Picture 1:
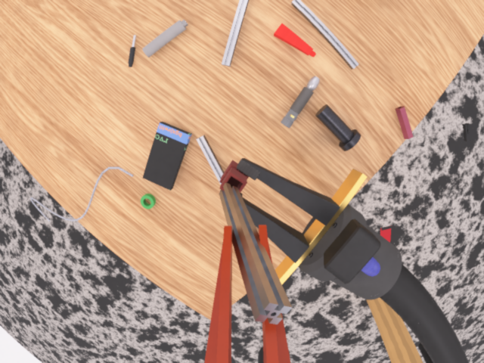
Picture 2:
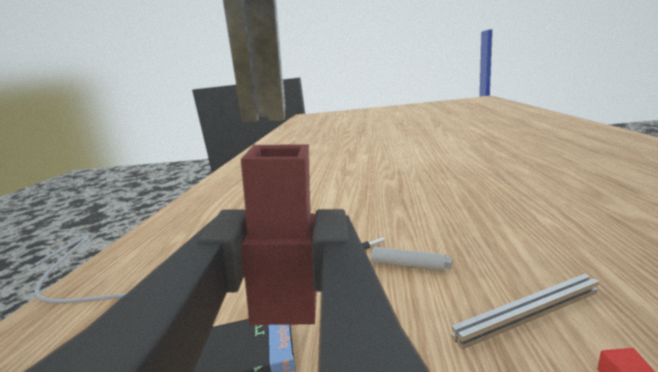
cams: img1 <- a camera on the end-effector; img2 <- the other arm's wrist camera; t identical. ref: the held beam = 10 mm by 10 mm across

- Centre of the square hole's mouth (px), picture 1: (233, 185)
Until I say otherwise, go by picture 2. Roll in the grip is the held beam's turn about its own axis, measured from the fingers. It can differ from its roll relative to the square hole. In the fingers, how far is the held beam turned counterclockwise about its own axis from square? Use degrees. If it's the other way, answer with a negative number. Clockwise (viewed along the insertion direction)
-30
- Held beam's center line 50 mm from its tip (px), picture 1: (241, 226)
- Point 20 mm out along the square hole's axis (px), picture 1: (232, 193)
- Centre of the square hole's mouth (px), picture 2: (277, 150)
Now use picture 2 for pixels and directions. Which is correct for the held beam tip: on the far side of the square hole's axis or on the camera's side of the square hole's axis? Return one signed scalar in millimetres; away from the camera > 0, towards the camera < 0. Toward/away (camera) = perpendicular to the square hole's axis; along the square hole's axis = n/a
2
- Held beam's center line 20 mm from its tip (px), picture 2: (254, 25)
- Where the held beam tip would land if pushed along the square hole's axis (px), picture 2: (266, 149)
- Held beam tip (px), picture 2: (264, 113)
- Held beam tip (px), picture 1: (228, 190)
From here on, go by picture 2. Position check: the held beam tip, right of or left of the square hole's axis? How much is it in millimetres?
Left, 3 mm
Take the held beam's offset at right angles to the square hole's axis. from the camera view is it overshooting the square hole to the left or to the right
to the left
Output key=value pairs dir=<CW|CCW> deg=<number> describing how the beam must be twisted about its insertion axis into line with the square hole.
dir=CW deg=5
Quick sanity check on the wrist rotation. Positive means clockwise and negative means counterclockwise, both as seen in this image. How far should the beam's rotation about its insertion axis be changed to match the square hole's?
5°
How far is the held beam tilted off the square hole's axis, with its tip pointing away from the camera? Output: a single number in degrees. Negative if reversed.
13
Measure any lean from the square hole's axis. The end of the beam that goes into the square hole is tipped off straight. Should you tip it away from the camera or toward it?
toward
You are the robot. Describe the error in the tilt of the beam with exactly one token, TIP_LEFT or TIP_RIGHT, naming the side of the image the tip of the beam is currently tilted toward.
TIP_RIGHT
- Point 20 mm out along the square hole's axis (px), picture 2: (272, 67)
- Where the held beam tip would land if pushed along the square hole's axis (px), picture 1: (229, 187)
